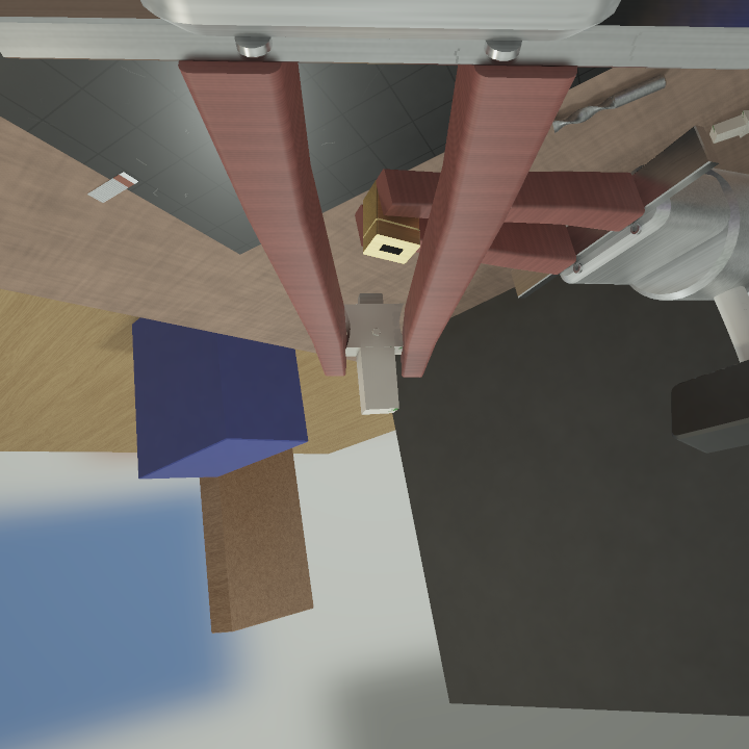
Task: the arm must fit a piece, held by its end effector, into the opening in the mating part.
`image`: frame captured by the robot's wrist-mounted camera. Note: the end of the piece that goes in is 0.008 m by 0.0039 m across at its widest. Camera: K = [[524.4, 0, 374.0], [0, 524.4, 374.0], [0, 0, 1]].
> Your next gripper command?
Swing the piece's rear end 4 degrees to the left and 7 degrees nearer to the camera, pivoting on its tip. Roll it 13 degrees clockwise, as seen from its rear end. Move the piece 7.7 mm to the right and 2.4 mm further from the camera. Then push it straight in.
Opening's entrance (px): x=391, y=249
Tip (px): x=369, y=295
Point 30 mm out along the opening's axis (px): x=392, y=325
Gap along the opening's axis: 19.8 mm
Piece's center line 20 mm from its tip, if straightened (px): x=370, y=349
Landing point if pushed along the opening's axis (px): x=369, y=246
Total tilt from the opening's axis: 8 degrees
